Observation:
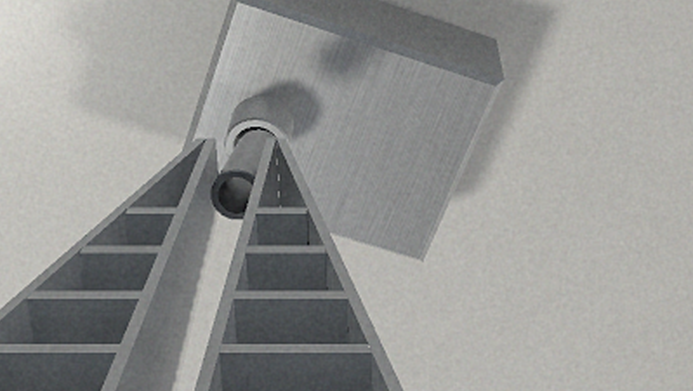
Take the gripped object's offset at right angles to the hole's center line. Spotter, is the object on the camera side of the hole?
Yes

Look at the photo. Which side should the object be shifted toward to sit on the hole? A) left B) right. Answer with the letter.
A

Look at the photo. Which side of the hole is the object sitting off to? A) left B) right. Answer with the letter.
B

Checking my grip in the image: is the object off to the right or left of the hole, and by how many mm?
Right, 0.7 mm

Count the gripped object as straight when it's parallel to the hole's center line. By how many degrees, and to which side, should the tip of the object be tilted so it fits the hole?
4° to the left

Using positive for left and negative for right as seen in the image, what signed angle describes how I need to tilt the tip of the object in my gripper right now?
4°

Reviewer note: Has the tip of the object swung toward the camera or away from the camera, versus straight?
The tip has swung 14° away from the camera.
